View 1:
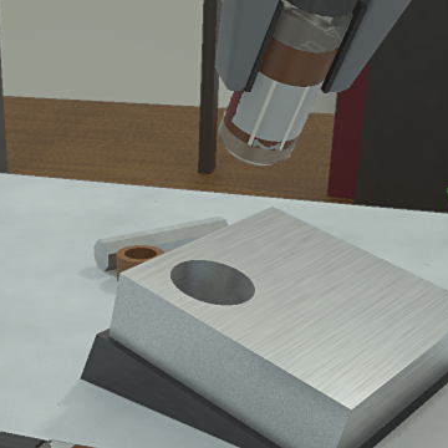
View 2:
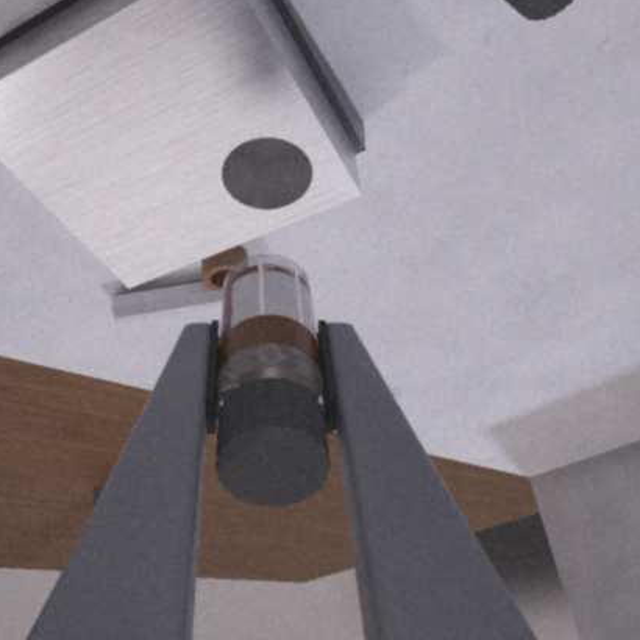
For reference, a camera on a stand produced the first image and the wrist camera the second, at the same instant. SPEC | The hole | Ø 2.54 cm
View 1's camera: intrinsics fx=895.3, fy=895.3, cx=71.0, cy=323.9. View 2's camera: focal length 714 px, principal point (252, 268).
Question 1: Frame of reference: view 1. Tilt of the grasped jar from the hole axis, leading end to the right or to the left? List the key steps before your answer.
Leading end at (252, 146)
30 mm back along its center line: (293, 46)
If it were straight, that would be at (281, 33)
The difference has a component of 14.4 px to the right
At about 4.13 px/mm, that's 14.4 / 4.13 = 3.5 mm
Its rear end leans asin(3.5 / 30) = 7° that way, so its leading end points to the left
Final answer: Left
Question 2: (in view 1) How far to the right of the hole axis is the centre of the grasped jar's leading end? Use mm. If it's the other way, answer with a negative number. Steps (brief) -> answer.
Leading end at (252, 146), hole at (212, 281)
Gap along the axis ≈ 43.8 mm
Pushed straight in, it lands at (216, 285)
Its miss has a component of 4.5 px to the right
Scale that way ≈ 3.43 px/mm
Offset = 4.5 / 3.43 = 1.3 mm
Final answer: +1.3
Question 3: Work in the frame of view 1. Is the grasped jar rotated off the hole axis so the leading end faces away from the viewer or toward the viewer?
Away
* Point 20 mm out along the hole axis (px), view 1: (227, 221)
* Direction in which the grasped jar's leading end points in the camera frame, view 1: [-0.18, 0.66, 0.73]
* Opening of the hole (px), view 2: (267, 175)
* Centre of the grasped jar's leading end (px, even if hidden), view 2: (266, 286)
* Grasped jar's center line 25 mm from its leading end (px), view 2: (268, 353)
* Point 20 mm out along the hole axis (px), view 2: (267, 223)
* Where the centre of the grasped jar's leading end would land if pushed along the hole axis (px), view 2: (265, 169)
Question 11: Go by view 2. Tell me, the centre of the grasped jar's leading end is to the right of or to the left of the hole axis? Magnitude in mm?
0.4 mm left
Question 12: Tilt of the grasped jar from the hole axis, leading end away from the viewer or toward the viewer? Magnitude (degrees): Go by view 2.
14 deg away
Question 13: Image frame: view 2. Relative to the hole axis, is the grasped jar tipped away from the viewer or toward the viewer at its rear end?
Toward
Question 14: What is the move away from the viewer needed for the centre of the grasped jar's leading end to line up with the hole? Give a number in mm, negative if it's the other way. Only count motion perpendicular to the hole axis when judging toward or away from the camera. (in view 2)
+1.9
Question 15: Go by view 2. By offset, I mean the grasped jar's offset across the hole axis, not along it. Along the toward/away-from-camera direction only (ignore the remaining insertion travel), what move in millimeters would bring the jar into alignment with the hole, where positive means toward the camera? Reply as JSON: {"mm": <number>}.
{"mm": -1.9}
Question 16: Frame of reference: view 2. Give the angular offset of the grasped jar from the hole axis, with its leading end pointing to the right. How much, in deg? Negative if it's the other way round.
-1
